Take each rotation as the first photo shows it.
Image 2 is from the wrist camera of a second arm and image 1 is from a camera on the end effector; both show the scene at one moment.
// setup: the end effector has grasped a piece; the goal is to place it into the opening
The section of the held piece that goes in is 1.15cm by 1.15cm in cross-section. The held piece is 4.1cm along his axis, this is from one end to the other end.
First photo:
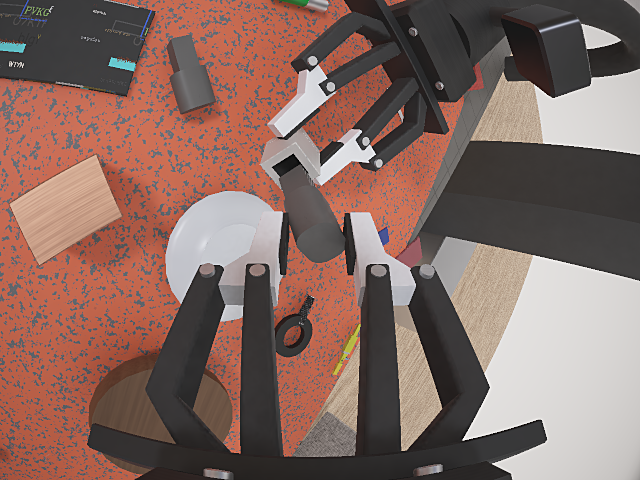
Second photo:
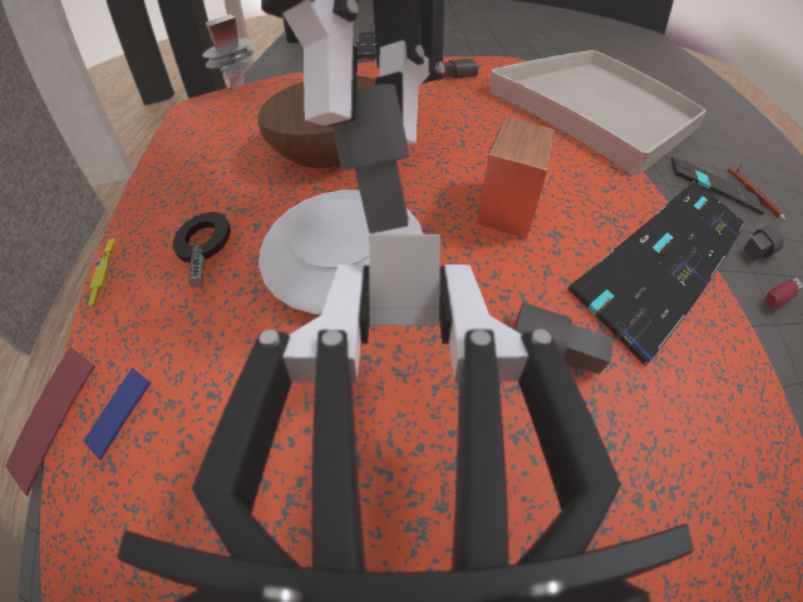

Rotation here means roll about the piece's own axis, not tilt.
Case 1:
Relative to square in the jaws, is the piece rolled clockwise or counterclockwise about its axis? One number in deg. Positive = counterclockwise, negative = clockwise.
29.9

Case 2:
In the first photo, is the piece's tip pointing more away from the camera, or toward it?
away
